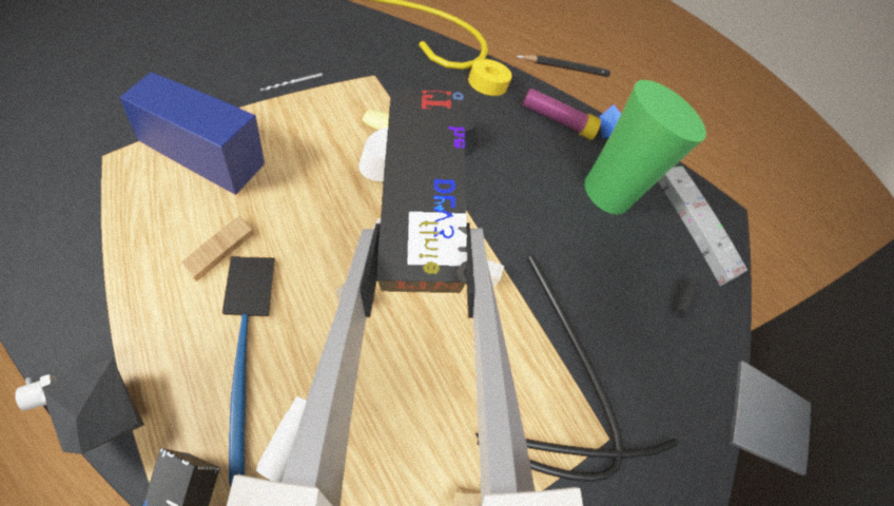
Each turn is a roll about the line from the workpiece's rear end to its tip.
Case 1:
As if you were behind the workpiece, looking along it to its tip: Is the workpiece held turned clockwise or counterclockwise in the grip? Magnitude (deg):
Clockwise, 5.1 deg

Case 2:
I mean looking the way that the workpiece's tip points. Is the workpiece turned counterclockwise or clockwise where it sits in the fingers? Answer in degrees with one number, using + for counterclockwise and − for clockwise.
-5.1

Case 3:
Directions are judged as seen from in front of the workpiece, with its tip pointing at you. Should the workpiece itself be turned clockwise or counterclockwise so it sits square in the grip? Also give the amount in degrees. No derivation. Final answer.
Clockwise, 5.1 deg

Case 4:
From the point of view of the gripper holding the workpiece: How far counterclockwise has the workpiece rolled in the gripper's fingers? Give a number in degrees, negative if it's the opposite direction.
-5.1
